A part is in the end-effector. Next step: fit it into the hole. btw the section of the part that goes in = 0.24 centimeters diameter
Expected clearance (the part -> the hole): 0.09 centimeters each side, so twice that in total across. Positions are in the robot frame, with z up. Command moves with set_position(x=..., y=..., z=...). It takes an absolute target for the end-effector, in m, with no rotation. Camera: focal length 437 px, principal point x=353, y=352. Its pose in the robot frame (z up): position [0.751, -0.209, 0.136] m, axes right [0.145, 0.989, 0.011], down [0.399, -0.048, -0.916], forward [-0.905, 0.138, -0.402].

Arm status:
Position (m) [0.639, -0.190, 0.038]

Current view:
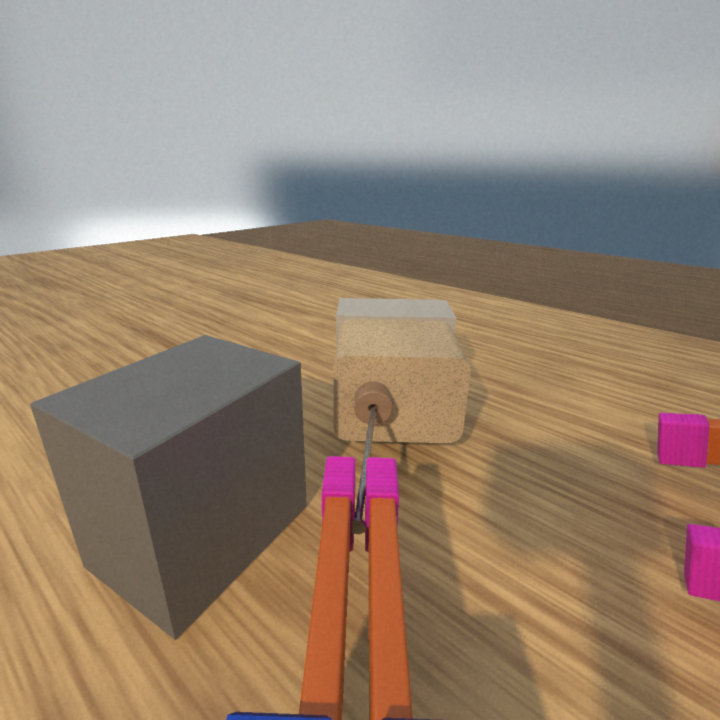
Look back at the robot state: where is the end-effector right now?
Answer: [0.639, -0.190, 0.038]
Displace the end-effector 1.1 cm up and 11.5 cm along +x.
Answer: set_position(x=0.754, y=-0.190, z=0.049)
